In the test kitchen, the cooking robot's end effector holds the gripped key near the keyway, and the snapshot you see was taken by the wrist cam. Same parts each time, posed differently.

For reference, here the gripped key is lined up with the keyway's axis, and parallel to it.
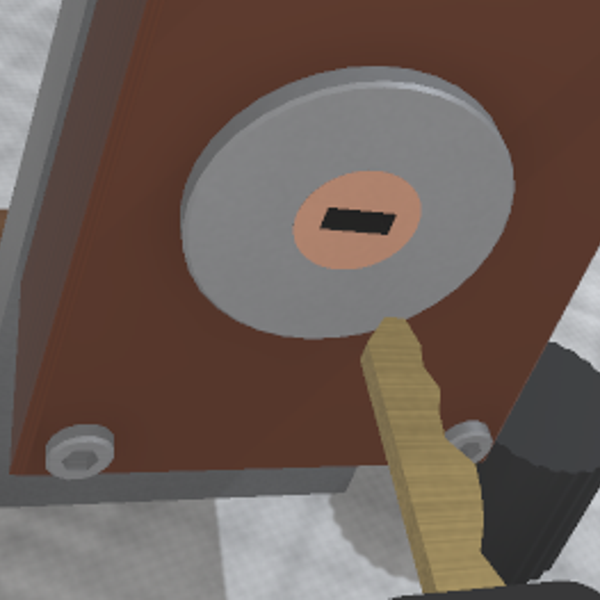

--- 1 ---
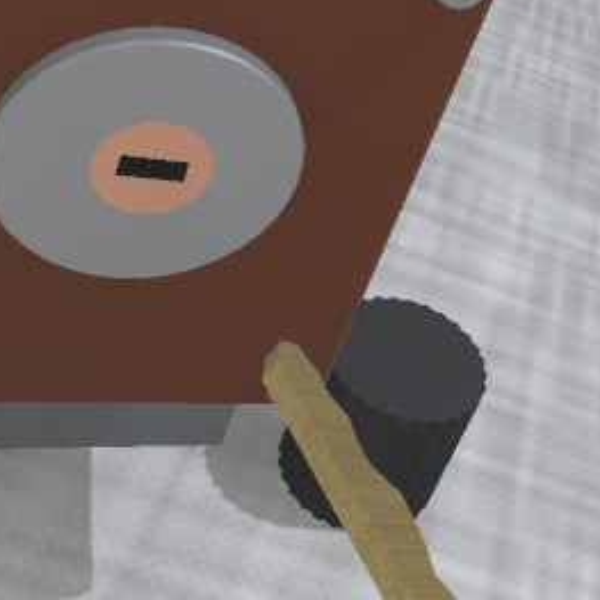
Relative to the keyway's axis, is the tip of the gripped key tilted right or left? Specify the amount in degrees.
Left, 15°
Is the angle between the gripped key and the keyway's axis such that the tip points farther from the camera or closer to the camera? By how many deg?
Closer, 3°
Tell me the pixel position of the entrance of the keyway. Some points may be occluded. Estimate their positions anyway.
(152, 168)
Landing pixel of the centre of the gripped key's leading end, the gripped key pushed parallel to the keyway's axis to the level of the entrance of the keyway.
(234, 109)

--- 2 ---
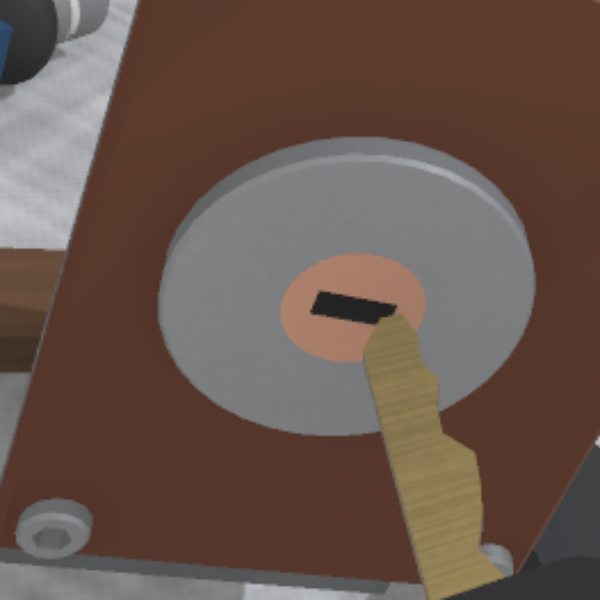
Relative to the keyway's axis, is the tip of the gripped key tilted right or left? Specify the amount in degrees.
Left, 10°
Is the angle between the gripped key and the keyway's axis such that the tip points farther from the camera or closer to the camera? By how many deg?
Closer, 4°
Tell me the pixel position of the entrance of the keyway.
(354, 309)
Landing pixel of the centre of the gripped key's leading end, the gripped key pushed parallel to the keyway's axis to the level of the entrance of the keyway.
(391, 313)

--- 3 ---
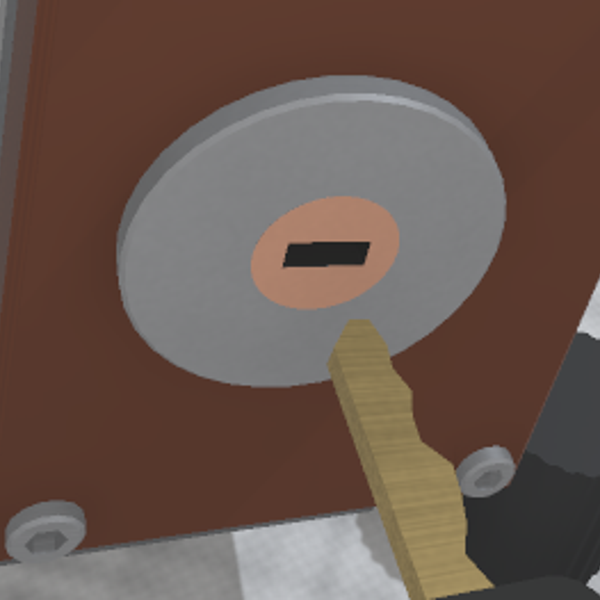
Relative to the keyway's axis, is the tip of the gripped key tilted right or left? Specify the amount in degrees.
Left, 3°
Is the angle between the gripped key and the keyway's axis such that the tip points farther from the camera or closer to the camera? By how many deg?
Closer, 1°
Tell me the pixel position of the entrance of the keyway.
(327, 254)
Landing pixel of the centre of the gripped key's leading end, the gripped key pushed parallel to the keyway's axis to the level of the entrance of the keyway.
(347, 302)

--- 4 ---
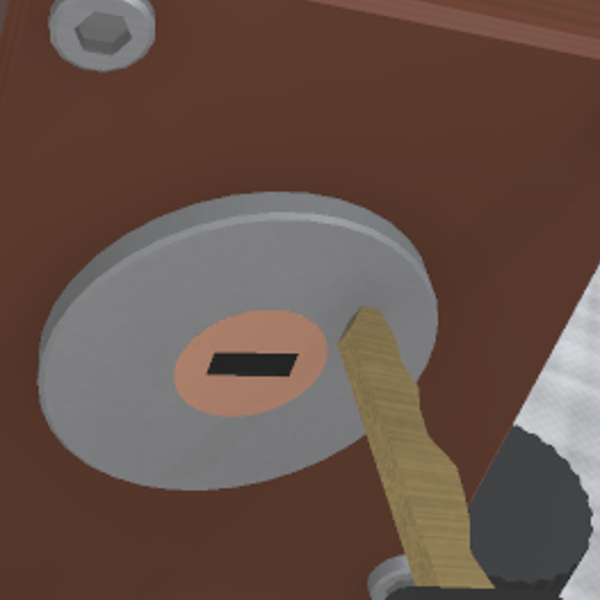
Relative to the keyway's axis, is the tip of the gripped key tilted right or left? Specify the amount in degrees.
Left, 3°
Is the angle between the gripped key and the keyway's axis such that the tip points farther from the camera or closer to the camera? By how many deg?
Closer, 4°
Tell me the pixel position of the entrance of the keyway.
(252, 364)
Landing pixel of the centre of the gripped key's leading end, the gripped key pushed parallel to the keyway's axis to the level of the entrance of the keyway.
(363, 313)

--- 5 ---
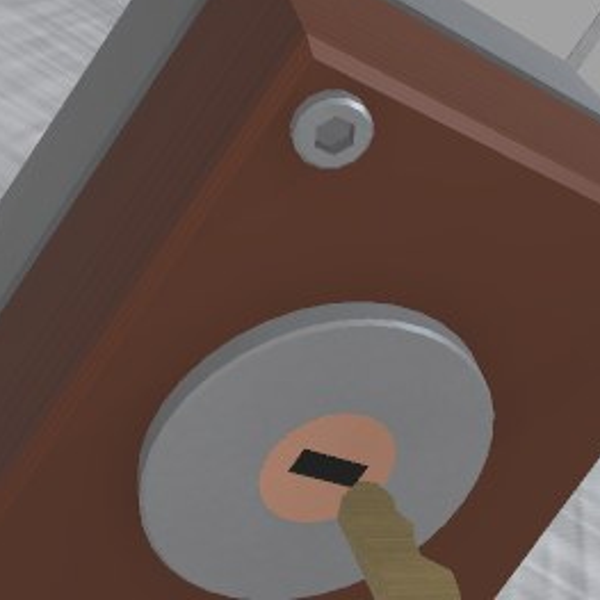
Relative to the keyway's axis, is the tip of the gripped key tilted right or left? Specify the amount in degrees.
Left, 5°
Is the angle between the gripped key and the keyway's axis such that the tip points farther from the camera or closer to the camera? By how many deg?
Farther, 16°
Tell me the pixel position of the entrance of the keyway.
(329, 468)
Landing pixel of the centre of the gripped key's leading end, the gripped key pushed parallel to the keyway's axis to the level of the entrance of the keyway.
(360, 477)

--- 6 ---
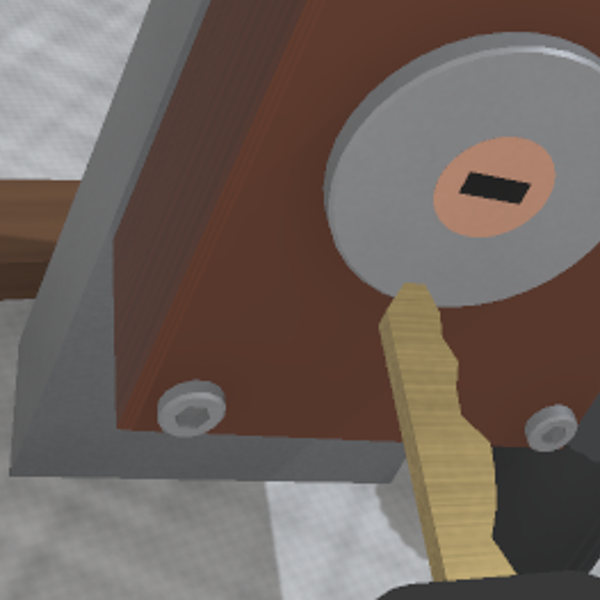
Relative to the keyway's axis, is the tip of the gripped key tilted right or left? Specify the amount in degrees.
Right, 4°
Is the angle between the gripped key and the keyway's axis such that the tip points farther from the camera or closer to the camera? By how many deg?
Closer, 5°
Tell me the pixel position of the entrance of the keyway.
(495, 188)
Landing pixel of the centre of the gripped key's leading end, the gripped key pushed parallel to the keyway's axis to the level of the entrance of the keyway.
(382, 204)

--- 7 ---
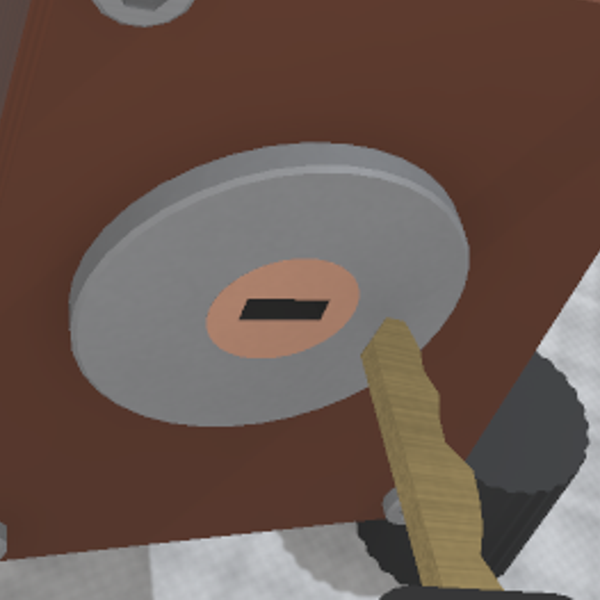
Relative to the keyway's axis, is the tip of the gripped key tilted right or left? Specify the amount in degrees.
0°
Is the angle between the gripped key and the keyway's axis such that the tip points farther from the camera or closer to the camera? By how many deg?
Farther, 6°
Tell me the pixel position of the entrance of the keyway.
(284, 309)
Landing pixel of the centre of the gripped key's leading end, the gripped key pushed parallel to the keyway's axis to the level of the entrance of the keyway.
(386, 314)
